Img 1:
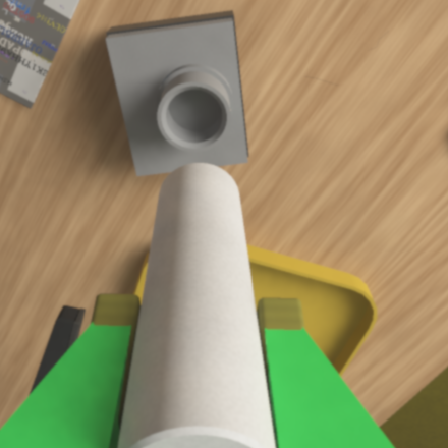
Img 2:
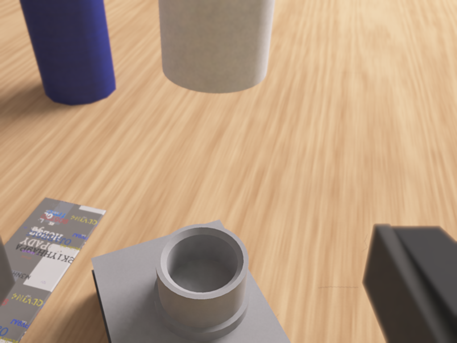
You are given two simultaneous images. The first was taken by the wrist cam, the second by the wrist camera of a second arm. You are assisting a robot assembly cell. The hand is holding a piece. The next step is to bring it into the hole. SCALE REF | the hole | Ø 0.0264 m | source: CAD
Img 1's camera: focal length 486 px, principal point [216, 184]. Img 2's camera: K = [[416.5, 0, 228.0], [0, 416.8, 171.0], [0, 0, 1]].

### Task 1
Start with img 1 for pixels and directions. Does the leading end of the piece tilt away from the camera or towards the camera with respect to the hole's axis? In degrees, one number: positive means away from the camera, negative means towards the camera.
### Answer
0.2
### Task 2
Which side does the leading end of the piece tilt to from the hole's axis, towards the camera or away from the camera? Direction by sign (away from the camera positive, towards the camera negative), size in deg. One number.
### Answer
0.2
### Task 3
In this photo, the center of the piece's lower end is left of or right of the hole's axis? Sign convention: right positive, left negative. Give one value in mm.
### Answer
3
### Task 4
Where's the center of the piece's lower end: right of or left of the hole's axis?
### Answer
right
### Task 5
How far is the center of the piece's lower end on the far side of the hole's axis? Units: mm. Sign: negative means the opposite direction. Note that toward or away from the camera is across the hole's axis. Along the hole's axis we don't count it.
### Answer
0
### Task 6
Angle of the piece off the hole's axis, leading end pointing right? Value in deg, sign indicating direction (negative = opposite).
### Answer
-0.5
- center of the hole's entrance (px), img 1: [194, 118]
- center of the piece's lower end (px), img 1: [199, 199]
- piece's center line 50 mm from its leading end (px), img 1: [198, 304]
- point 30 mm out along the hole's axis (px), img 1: [192, 143]
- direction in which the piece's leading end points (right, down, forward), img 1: [-0.03, -0.46, 0.89]
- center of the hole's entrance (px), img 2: [202, 258]
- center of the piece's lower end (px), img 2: [214, 67]
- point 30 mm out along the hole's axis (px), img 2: [202, 199]
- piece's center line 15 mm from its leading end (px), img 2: [216, 6]
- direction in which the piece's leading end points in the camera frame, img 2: [-0.05, 0.76, 0.64]
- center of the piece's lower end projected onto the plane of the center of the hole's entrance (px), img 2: [211, 256]
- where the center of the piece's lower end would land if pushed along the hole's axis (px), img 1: [201, 118]
